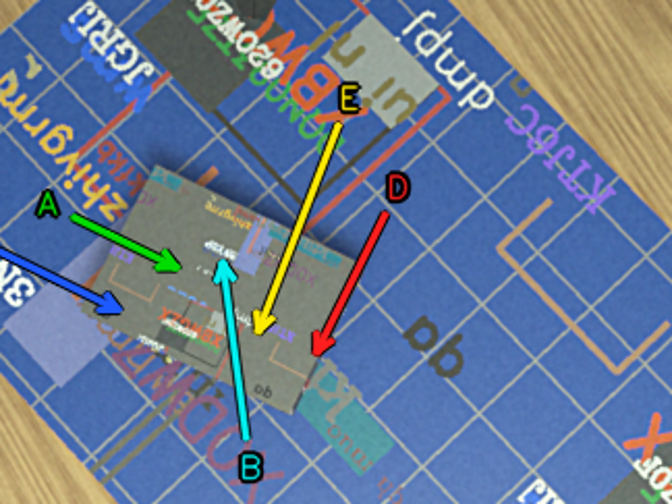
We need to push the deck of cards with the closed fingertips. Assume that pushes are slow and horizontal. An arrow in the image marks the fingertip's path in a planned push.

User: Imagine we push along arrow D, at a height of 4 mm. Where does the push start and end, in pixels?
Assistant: From (385, 214) to (316, 352)

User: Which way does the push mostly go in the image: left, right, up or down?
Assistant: down

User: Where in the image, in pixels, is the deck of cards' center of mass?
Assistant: (224, 291)

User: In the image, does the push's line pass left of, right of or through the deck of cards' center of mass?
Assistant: Right of it

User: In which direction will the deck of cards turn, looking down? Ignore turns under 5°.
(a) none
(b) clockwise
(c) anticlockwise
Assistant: b
